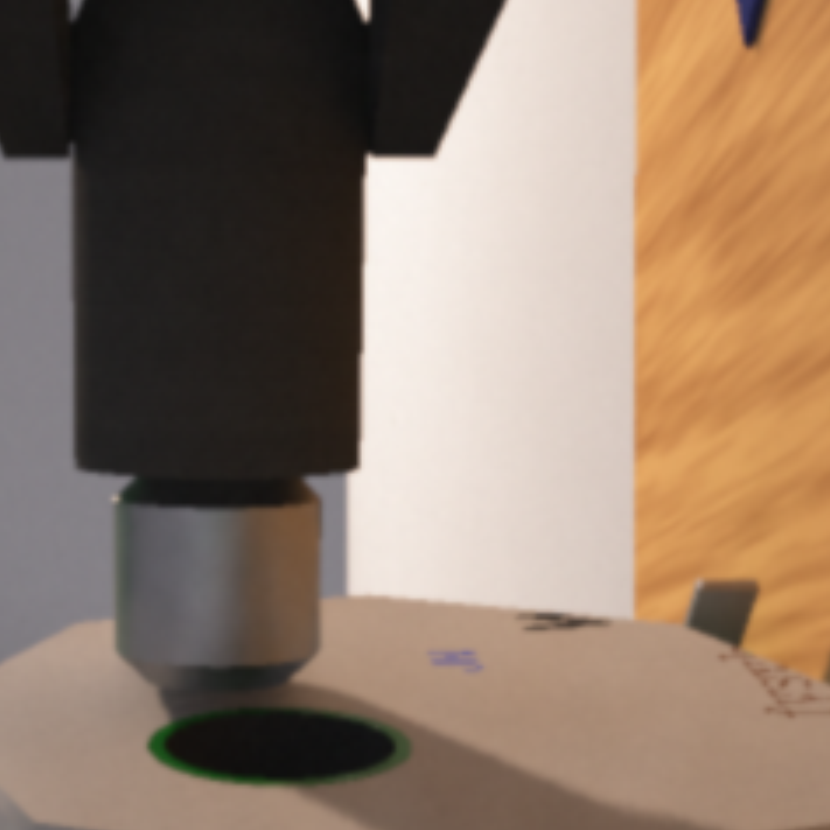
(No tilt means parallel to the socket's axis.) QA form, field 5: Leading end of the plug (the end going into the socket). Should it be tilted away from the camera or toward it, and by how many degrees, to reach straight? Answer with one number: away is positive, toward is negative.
6°

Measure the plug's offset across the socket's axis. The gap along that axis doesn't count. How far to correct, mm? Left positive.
-4.0 mm

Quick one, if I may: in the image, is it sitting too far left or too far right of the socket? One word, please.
left

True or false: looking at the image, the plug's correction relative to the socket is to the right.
True

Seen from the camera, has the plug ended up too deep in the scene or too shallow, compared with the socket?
Too deep

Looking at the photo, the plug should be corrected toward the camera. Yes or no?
Yes
